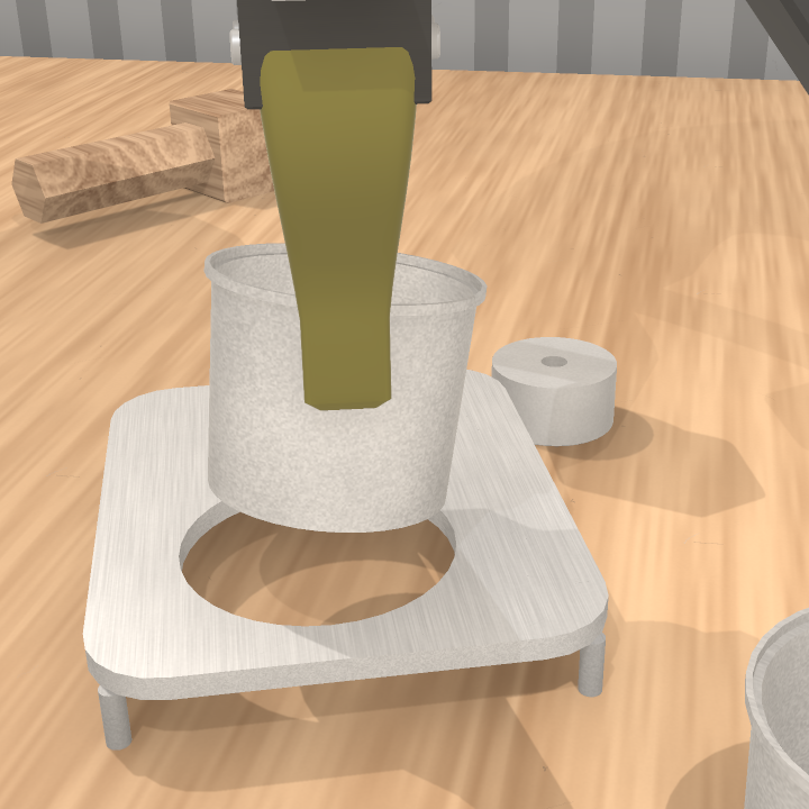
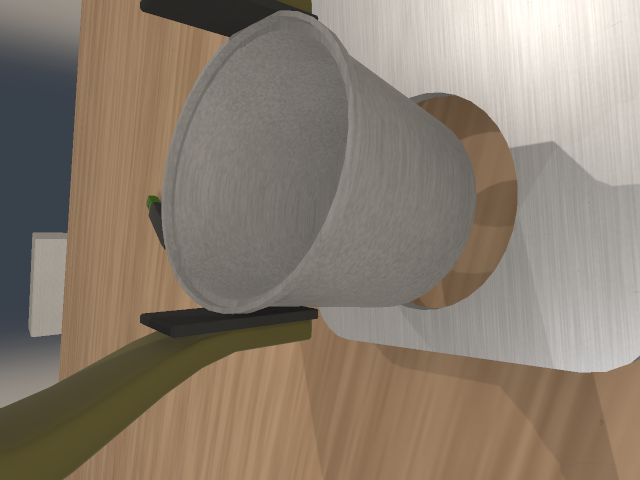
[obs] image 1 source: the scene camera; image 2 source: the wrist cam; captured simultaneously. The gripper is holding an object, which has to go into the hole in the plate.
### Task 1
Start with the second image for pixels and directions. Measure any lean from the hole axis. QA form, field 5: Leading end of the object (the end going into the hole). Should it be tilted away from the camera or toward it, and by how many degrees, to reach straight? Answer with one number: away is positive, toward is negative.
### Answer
-6°

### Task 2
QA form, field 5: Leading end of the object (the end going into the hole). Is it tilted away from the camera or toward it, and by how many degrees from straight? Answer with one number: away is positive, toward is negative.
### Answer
6°

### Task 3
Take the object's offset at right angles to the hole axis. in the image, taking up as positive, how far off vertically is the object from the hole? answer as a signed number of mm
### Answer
-2 mm

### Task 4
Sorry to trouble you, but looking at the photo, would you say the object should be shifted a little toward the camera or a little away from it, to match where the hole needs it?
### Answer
away

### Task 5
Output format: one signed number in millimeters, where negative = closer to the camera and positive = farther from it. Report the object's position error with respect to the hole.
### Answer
-3

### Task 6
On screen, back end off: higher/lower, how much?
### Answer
Higher, 9°

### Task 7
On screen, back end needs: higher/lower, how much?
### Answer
Lower, 9°

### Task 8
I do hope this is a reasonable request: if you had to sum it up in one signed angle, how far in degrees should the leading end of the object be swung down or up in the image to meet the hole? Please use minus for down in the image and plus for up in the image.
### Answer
+9°
